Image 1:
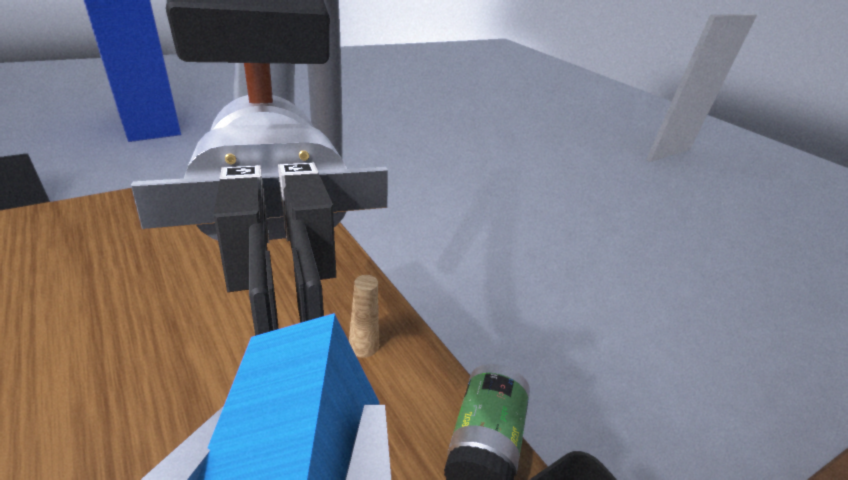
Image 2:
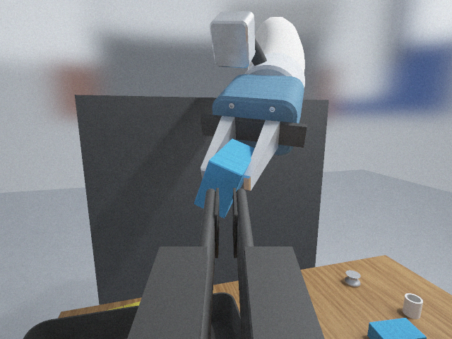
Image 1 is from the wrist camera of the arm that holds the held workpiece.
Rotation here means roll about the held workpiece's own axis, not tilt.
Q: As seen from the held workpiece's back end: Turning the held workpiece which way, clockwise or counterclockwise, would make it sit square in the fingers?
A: Clockwise

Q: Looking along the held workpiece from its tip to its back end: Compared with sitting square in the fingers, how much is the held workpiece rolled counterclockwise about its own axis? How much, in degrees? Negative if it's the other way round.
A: -17

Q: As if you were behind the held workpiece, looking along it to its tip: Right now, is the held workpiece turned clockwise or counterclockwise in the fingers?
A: Counterclockwise

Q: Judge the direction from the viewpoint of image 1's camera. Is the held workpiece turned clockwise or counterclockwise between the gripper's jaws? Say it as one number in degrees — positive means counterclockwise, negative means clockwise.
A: 17
